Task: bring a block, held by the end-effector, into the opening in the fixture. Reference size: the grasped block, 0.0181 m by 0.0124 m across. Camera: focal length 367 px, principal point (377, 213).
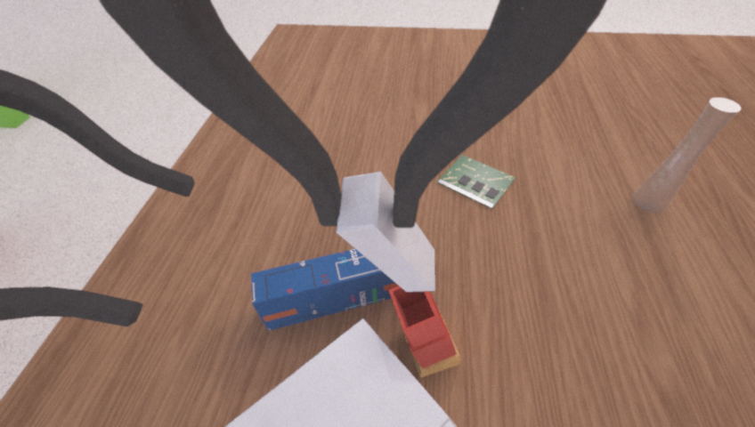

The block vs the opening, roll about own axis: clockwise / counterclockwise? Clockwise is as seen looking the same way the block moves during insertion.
Clockwise
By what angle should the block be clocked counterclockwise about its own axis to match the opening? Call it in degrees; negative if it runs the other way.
24
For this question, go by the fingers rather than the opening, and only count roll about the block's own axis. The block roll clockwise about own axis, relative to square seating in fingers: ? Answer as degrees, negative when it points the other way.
2
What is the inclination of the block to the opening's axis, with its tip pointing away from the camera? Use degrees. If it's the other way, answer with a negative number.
6
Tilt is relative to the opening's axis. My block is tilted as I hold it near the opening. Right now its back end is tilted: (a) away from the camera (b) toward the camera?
b
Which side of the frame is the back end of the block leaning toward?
Left
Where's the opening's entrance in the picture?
(412, 303)
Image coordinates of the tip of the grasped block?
(421, 271)
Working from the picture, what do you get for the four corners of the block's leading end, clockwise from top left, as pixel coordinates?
(410, 254), (433, 252), (433, 289), (409, 290)
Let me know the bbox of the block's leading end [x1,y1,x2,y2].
[409, 252, 433, 290]
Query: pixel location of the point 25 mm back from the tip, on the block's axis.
(403, 251)
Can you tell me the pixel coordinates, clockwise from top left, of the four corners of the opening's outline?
(392, 291), (419, 280), (434, 315), (406, 328)
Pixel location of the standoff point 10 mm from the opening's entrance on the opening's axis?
(408, 295)
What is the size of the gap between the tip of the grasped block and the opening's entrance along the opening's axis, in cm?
3.05
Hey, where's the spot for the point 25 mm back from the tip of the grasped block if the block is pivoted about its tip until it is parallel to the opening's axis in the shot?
(410, 241)
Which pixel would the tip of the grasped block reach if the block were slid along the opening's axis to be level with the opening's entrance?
(431, 298)
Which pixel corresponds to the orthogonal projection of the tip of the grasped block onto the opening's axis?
(399, 276)
